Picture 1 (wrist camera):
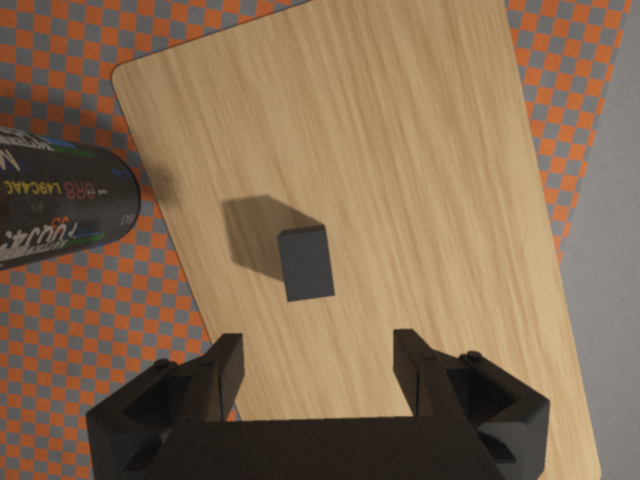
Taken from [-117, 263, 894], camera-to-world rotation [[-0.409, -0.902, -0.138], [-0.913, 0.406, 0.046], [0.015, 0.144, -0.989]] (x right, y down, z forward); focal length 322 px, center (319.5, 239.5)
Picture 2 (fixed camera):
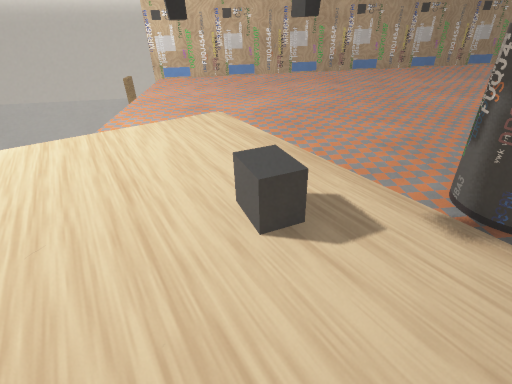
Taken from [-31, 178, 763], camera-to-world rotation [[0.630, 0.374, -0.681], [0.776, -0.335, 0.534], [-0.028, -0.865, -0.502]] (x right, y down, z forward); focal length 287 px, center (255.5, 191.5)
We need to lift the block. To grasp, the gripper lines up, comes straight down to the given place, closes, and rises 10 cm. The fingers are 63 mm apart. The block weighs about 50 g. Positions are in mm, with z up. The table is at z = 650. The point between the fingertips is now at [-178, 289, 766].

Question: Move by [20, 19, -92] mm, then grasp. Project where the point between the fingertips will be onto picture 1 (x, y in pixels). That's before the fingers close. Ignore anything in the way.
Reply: [280, 274]

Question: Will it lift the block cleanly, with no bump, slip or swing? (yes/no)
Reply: no

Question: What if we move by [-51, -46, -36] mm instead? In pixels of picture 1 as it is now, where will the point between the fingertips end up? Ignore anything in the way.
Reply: [432, 367]

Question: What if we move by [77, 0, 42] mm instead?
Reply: [199, 180]

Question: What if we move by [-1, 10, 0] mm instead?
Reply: [298, 363]

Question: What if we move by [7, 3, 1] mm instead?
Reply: [305, 341]

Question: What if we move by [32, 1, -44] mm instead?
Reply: [291, 262]

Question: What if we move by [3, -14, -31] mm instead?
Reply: [340, 307]

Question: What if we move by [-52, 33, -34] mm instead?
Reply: [302, 426]

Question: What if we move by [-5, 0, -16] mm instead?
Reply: [322, 344]
